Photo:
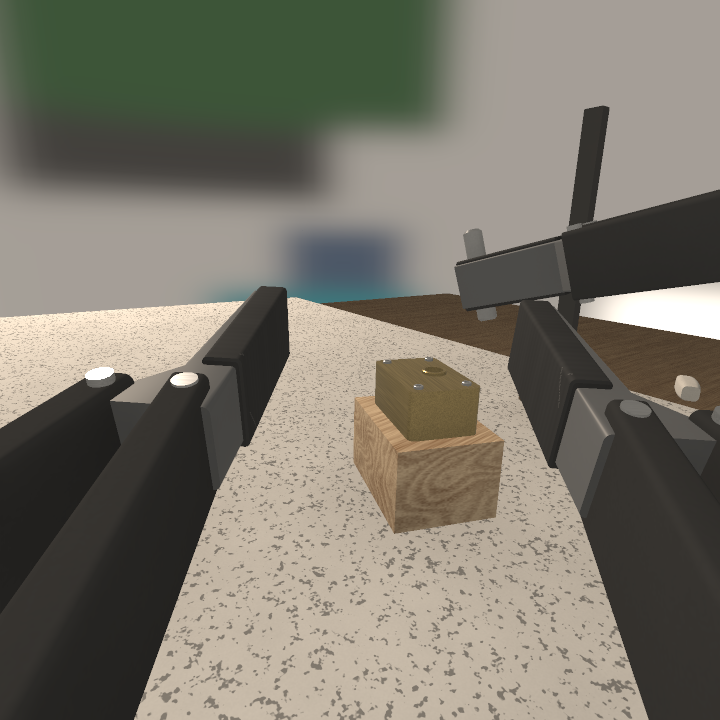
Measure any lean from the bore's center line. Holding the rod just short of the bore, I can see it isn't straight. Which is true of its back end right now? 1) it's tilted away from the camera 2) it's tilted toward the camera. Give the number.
1
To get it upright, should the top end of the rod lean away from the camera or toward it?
toward
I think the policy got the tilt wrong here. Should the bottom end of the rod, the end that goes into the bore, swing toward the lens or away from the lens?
away
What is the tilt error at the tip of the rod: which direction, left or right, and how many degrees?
Right, 14°
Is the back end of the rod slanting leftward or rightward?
It slants leftward.
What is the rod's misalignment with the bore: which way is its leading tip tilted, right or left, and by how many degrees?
Right, 14 degrees
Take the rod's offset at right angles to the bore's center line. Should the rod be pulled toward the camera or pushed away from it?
pushed
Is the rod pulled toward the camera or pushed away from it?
pulled
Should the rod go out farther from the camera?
Yes
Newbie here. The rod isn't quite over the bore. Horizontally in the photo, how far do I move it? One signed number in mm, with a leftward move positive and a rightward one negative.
+22.8 mm
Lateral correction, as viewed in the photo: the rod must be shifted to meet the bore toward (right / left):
Left
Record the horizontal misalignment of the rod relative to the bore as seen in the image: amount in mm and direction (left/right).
22.8 mm right
